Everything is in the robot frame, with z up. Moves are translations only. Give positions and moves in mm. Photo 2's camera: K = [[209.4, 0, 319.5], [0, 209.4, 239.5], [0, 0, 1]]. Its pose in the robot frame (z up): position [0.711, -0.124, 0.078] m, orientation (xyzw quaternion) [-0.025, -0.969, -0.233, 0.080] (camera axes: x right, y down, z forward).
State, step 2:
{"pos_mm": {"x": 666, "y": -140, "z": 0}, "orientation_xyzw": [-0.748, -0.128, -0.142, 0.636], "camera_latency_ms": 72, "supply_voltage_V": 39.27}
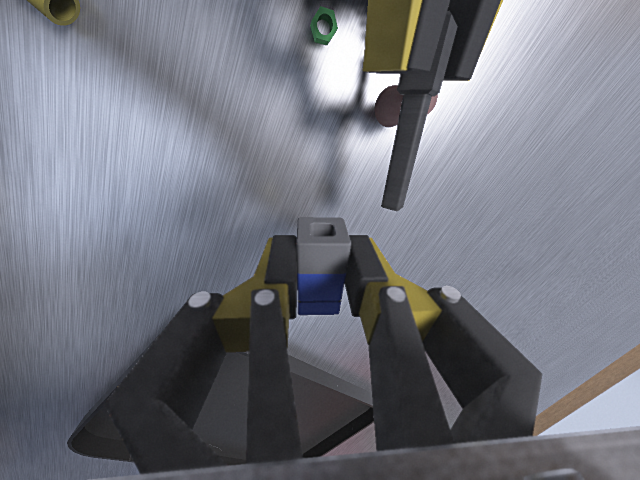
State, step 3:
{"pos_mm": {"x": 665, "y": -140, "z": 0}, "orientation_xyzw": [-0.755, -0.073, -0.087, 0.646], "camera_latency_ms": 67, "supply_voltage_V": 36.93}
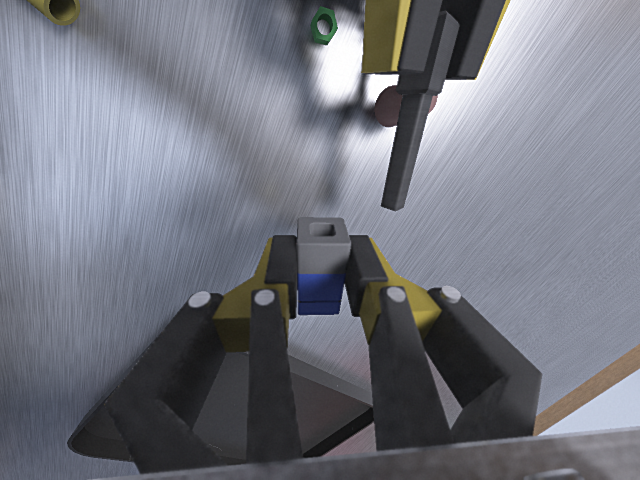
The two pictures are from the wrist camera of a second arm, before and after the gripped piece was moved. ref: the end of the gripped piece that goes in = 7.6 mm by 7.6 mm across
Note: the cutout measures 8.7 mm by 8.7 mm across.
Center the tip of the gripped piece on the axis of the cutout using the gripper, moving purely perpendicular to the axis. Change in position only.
{"x": 32, "y": 0, "z": 11}
